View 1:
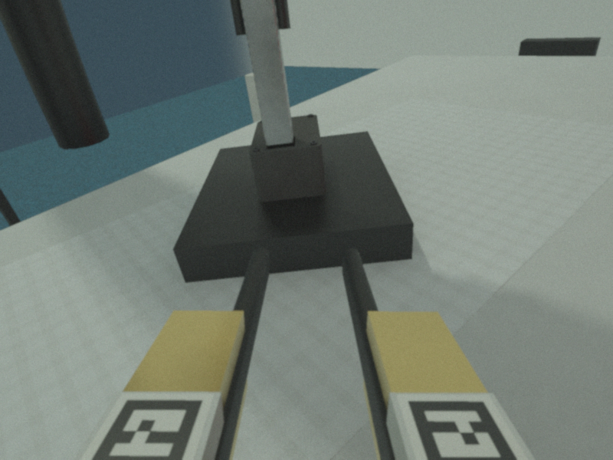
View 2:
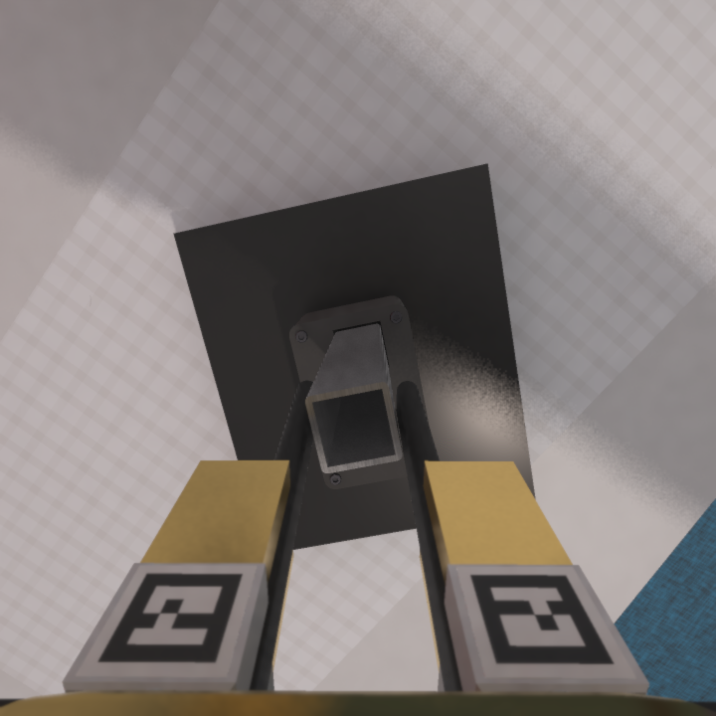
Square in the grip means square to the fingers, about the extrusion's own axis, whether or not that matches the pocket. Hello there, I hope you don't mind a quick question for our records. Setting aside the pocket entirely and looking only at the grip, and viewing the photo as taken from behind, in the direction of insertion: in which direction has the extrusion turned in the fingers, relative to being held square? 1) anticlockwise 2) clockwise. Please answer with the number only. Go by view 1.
1

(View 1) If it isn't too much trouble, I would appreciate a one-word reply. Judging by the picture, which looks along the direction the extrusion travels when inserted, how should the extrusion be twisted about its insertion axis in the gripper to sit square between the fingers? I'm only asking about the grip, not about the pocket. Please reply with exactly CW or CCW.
CW
